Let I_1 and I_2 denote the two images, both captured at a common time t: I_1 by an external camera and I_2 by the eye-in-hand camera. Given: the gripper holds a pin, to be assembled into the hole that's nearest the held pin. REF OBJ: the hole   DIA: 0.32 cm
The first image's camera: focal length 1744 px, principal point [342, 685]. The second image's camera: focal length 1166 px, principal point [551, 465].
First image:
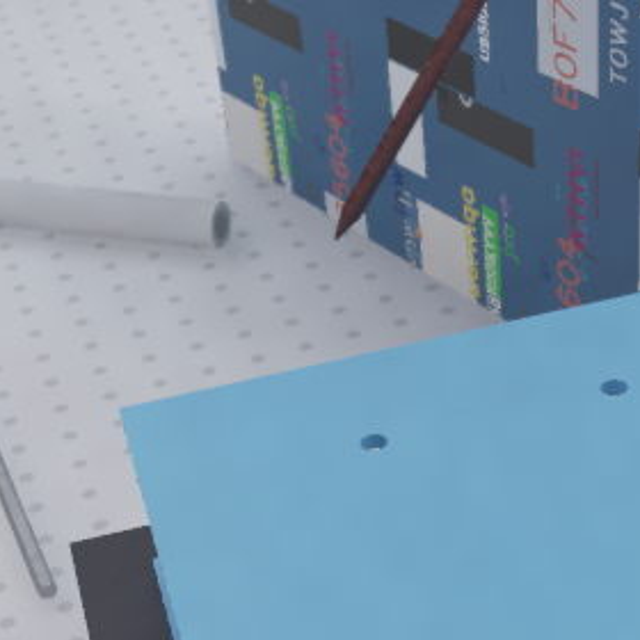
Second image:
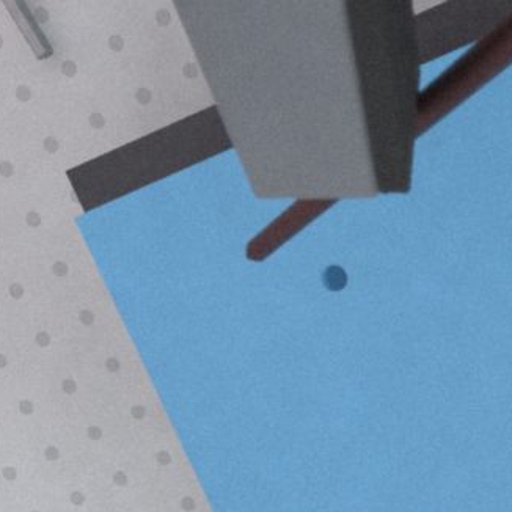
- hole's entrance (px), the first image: [373, 442]
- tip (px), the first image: [335, 239]
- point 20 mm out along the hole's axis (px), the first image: [356, 287]
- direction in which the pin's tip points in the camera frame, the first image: [-0.50, 0.75, 0.44]
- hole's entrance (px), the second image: [334, 278]
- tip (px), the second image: [248, 257]
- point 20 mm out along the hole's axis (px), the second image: [284, 294]
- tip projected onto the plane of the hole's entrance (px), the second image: [312, 244]
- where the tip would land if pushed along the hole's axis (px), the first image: [356, 422]
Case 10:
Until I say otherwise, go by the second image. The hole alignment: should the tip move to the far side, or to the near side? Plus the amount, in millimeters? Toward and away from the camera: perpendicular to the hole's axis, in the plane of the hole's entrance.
1 mm to the near side
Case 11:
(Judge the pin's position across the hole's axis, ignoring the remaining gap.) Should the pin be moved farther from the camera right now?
No
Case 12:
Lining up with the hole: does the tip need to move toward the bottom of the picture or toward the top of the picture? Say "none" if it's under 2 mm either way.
down
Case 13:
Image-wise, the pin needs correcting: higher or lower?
Lower
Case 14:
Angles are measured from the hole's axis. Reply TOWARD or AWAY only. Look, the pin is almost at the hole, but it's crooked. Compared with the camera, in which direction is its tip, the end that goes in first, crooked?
AWAY
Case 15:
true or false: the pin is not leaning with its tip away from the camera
false
